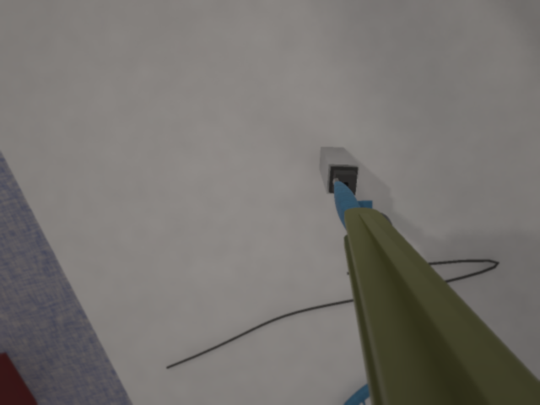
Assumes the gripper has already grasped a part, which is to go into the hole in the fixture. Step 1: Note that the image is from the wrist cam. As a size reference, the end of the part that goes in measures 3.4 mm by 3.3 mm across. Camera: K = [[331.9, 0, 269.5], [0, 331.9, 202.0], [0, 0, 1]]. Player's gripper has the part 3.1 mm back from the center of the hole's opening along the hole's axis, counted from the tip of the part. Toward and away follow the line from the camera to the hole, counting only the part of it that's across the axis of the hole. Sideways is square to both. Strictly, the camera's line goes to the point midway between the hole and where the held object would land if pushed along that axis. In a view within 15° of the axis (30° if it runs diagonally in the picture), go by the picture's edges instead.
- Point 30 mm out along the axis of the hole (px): [354, 200]
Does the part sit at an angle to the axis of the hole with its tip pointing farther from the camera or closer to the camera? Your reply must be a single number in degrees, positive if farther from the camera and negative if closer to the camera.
-1
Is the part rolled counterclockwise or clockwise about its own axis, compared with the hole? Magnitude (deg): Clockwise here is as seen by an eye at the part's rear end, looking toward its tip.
Can't tell exactly from this view: somewhere between 20 deg clockwise and 20 deg counterclockwise. A closer look or another angle would help.
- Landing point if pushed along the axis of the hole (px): [335, 179]
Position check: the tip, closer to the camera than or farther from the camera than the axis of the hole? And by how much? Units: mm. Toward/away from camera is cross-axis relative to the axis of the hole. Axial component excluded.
6 mm closer
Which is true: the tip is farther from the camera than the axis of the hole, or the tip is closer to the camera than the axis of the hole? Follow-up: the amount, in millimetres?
6 mm closer
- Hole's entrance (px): [345, 184]
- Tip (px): [335, 180]
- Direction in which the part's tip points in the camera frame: [0.08, -0.32, 0.95]
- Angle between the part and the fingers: 1 deg
